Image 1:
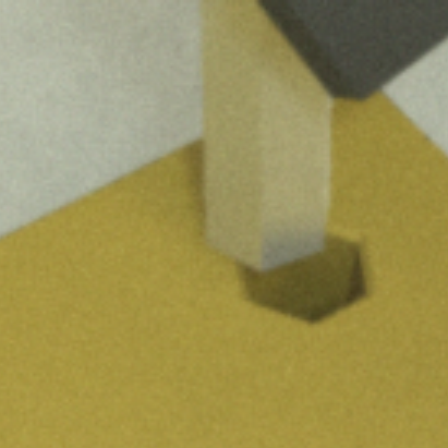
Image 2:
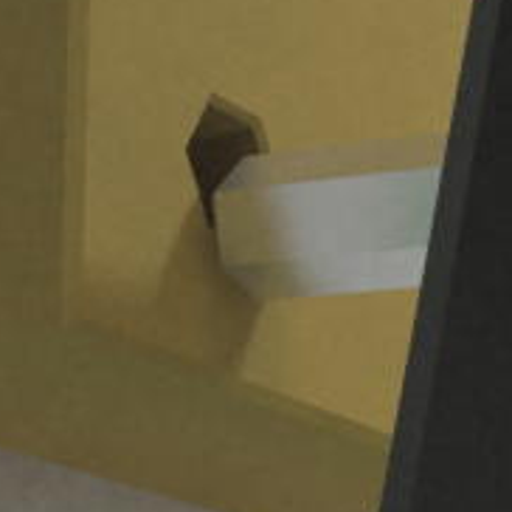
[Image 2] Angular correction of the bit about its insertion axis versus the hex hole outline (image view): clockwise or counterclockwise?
counterclockwise

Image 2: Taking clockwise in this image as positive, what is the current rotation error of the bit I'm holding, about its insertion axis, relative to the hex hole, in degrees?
+12°

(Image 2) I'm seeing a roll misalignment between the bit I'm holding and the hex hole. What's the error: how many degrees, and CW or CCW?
12° CW

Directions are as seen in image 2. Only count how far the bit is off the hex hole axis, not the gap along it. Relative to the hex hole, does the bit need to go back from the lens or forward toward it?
Back from the lens, 1.4 mm.

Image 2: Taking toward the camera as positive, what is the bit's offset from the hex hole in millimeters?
1.4 mm

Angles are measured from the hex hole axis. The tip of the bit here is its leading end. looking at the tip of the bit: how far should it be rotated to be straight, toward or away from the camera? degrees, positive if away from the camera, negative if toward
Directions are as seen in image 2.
+3°

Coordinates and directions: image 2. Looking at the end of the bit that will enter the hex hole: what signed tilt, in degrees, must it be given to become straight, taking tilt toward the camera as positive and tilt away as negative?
-3°

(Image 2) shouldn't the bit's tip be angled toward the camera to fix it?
no

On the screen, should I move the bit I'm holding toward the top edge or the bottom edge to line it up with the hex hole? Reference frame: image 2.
top

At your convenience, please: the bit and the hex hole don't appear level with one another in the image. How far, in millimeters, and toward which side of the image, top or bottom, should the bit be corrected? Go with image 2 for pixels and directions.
Toward the top, 3.6 mm

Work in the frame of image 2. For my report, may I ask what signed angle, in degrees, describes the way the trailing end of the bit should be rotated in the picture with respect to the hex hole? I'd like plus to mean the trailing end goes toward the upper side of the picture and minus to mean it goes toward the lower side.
+6°

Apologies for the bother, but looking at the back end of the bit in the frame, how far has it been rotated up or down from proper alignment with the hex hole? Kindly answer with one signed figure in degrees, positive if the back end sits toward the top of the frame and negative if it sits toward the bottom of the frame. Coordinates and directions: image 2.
-6°

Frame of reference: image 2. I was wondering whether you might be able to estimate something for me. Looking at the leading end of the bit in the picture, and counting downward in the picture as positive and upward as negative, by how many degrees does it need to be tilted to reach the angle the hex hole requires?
+6°
